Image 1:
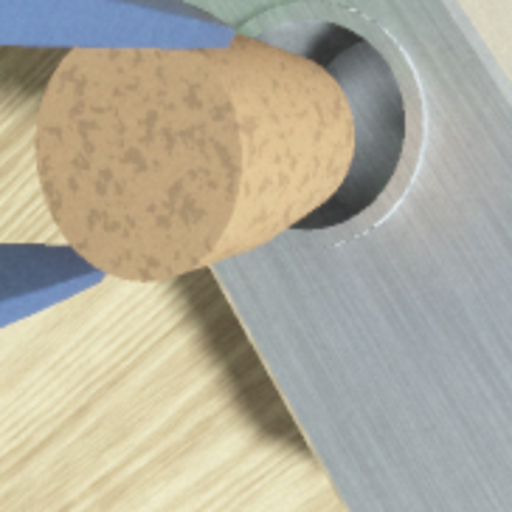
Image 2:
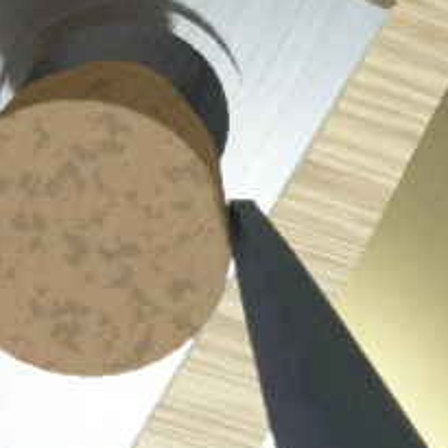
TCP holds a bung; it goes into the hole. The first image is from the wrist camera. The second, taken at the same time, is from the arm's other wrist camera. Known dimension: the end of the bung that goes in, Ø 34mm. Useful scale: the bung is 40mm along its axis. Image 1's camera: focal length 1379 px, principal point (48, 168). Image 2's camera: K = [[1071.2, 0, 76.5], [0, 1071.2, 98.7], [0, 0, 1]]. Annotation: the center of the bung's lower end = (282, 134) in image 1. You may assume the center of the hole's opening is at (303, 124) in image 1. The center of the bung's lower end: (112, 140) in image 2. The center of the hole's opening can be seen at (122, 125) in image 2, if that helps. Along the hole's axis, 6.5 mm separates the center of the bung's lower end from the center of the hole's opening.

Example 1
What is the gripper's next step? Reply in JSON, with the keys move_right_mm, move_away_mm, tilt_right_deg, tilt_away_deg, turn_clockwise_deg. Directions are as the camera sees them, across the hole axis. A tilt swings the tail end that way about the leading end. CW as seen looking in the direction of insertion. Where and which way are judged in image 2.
{"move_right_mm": 1.7, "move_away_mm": 0.1, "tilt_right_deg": 7, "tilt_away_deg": 4, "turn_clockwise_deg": 0}
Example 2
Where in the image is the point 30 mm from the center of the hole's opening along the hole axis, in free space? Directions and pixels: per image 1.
(220, 123)
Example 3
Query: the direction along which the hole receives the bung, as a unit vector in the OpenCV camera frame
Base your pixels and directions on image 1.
[0.56, -0.02, 0.83]
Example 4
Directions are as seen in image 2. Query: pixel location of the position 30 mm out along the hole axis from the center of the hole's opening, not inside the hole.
(129, 204)
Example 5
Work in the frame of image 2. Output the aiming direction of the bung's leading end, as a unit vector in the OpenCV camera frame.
[0.13, -0.27, 0.95]
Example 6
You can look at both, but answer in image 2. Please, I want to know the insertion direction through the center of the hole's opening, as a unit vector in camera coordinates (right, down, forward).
[0.01, -0.33, 0.94]
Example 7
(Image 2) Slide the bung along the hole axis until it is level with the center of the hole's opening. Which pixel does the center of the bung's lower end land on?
(111, 125)
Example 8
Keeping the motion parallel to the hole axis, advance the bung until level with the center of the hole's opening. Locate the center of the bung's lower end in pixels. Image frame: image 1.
(298, 134)
